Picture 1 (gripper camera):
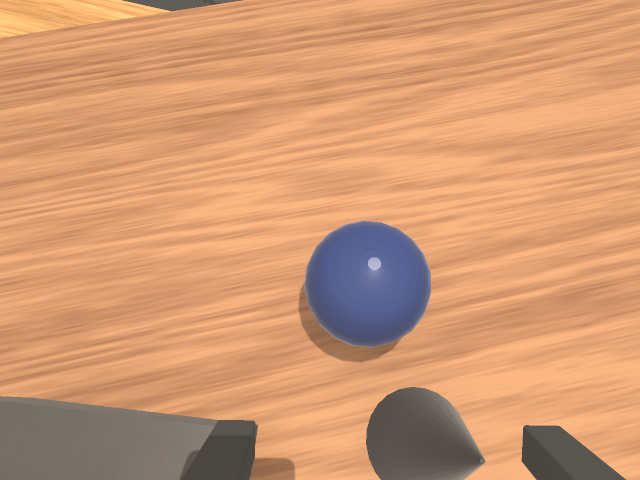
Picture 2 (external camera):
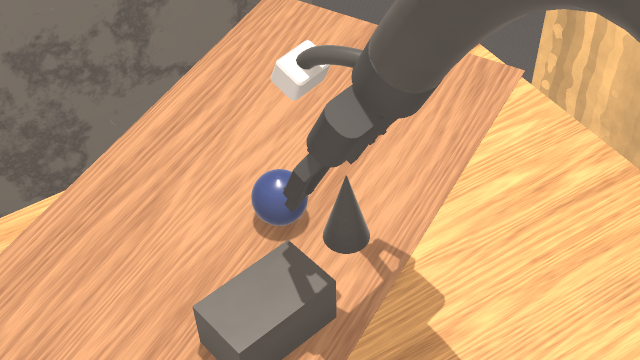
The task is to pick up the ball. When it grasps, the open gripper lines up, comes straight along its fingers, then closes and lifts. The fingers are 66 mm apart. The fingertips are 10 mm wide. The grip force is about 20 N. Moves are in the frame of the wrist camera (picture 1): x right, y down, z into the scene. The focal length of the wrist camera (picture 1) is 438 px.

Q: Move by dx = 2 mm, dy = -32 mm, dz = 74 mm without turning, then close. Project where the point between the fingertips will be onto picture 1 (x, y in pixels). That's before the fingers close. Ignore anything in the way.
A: (366, 281)

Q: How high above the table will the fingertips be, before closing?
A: 35 mm

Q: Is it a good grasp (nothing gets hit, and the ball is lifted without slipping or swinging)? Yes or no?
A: Yes

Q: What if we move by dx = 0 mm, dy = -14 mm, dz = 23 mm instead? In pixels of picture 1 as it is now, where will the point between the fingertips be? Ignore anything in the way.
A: (376, 358)

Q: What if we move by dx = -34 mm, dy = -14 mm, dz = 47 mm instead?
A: (270, 340)

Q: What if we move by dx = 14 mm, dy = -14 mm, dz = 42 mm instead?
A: (411, 345)

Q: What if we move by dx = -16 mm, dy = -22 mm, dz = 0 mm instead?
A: (322, 353)

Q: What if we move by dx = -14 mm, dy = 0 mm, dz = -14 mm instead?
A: (334, 472)
